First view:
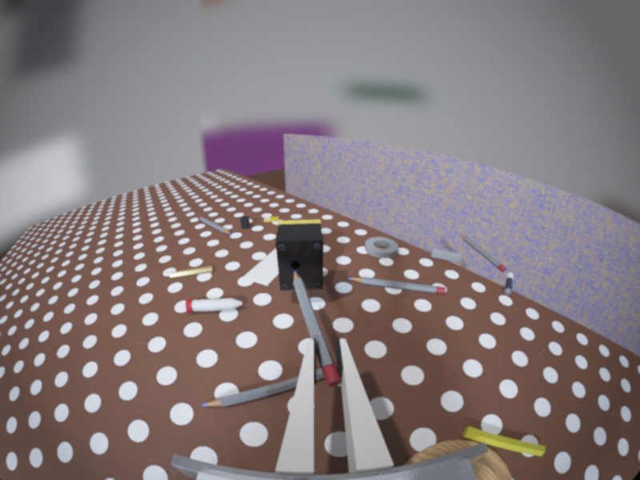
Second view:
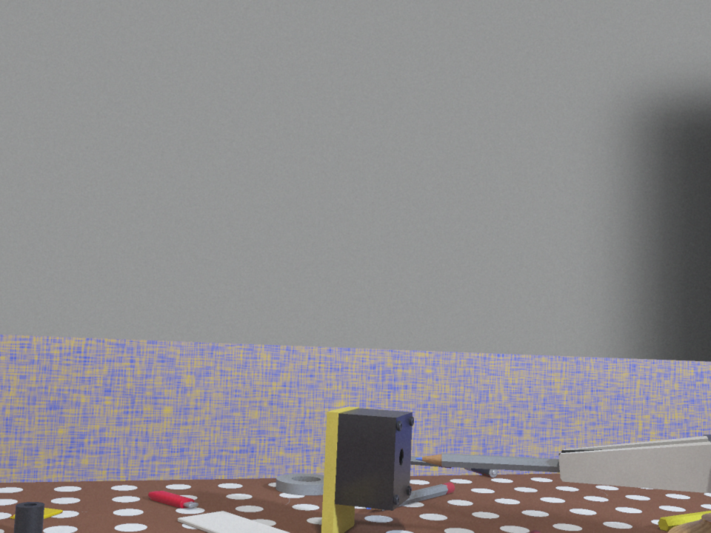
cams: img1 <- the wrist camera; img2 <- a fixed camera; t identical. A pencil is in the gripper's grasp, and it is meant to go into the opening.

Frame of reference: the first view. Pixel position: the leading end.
x=294, y=271
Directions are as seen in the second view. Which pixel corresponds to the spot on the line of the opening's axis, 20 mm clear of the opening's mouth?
x=432, y=460
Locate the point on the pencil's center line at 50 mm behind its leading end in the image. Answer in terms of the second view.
x=496, y=462
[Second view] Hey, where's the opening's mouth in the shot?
x=401, y=457
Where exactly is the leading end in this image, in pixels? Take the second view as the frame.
x=415, y=458
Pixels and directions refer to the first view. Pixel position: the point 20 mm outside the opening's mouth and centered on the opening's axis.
x=295, y=278
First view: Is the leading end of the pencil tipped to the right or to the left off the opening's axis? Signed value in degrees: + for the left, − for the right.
11
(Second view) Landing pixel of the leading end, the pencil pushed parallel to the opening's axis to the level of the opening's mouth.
x=401, y=457
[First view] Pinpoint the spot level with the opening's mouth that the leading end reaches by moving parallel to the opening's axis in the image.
x=294, y=265
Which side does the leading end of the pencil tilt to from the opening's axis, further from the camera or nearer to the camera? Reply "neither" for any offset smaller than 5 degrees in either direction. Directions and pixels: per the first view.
neither
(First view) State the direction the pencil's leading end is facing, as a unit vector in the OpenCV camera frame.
[-0.26, -0.41, 0.87]
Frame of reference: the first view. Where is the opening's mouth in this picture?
x=295, y=265
